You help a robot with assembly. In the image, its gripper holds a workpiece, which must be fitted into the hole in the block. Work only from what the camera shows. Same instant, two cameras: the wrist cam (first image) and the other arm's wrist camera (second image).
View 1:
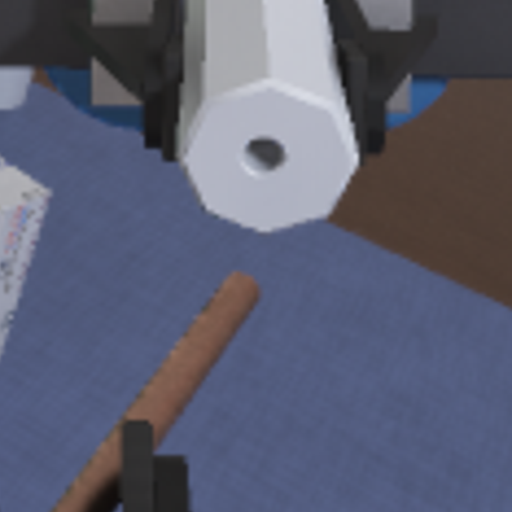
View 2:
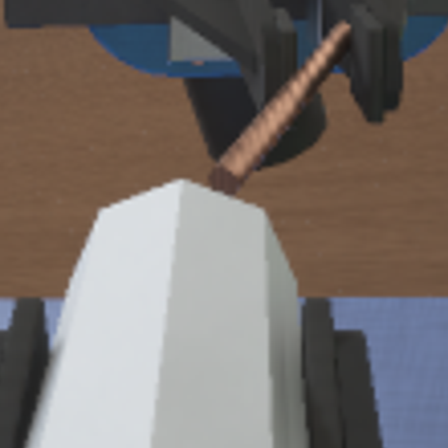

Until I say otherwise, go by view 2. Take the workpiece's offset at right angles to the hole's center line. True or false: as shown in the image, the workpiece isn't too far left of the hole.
True
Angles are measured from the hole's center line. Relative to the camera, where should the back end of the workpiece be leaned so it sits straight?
Away from the camera
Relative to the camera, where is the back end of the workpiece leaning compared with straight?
Toward the camera
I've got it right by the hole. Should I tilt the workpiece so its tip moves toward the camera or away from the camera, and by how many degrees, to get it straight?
Tip toward the camera, 5°
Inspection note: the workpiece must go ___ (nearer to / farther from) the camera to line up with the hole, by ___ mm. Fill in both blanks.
Nearer to, 2.3 mm
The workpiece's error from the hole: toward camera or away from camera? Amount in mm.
Away from camera, 2.3 mm.
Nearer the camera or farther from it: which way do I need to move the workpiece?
Nearer the camera.
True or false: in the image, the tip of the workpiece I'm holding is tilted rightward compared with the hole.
False
